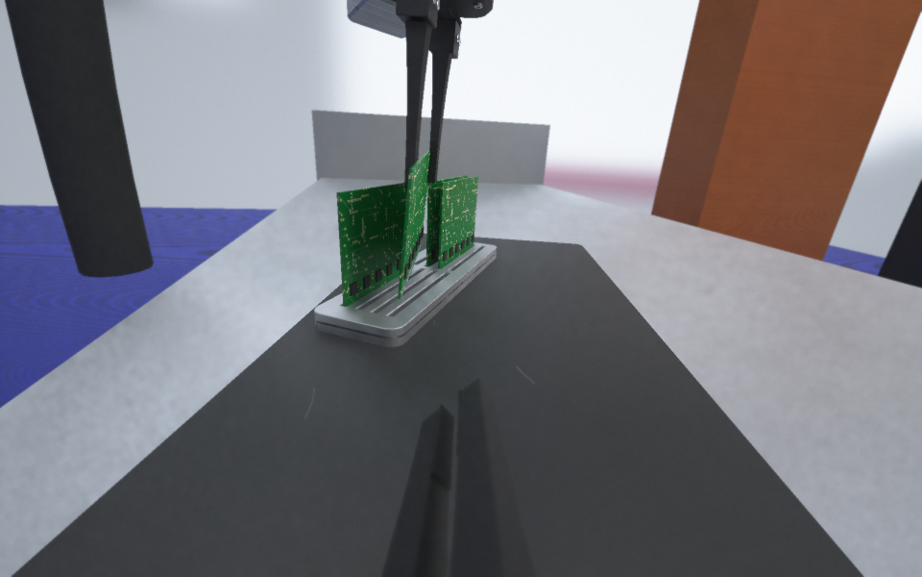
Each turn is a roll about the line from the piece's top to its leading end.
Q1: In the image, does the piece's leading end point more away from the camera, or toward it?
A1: Away
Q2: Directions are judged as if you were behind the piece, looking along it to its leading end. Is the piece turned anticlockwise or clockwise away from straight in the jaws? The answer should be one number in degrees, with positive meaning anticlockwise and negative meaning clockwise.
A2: 8
